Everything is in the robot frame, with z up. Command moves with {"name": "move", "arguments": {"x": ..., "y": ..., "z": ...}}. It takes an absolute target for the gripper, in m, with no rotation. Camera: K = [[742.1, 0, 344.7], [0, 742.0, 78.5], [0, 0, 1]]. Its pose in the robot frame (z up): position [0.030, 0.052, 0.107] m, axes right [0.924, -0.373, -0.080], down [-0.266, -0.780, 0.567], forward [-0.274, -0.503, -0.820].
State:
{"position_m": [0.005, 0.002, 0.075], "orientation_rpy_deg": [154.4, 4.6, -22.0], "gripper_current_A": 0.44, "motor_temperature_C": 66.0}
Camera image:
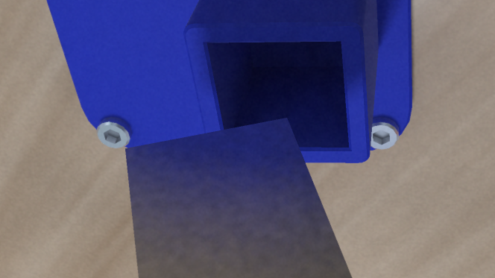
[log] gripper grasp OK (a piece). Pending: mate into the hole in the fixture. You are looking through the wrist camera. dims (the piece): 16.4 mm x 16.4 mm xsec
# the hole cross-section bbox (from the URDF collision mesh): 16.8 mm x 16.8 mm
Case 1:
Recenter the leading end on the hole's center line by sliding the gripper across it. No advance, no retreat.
{"name": "move", "arguments": {"x": 0.008, "y": -0.001, "z": 0.075}}
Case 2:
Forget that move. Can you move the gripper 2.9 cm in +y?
{"name": "move", "arguments": {"x": 0.005, "y": 0.031, "z": 0.075}}
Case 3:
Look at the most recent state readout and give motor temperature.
66.0 C
